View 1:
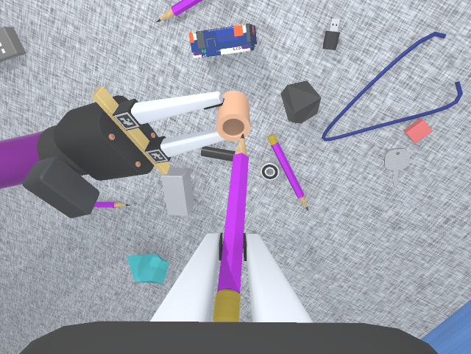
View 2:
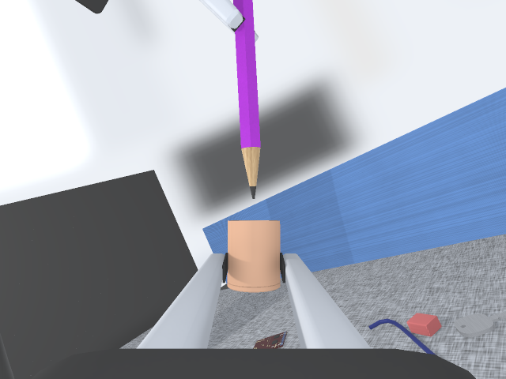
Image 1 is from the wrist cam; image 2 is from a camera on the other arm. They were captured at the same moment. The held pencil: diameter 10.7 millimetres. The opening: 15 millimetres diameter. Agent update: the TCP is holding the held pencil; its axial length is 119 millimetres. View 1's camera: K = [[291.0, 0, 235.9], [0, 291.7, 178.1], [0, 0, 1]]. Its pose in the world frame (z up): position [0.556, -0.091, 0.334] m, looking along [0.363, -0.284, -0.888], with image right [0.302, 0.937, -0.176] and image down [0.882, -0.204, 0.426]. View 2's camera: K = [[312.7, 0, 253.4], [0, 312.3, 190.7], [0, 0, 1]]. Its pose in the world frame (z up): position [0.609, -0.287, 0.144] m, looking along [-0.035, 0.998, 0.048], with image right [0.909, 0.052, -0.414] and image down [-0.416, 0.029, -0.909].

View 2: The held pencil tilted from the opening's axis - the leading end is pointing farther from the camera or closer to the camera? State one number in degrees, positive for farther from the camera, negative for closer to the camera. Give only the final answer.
4
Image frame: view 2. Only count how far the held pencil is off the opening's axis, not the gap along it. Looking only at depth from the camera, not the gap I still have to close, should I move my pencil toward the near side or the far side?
Toward the near side.
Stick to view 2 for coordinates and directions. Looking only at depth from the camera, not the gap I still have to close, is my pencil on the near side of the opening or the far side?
It's on the far side.
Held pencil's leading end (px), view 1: (242, 134)
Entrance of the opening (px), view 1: (233, 128)
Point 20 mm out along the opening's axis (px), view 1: (233, 147)
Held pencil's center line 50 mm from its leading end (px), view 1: (237, 190)
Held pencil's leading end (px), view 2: (253, 198)
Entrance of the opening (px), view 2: (253, 220)
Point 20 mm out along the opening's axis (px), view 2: (253, 177)
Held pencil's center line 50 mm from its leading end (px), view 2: (248, 96)
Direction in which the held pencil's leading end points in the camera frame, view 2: [0.05, 1.00, -0.01]
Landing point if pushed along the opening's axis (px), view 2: (253, 220)
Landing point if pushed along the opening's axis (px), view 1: (242, 124)
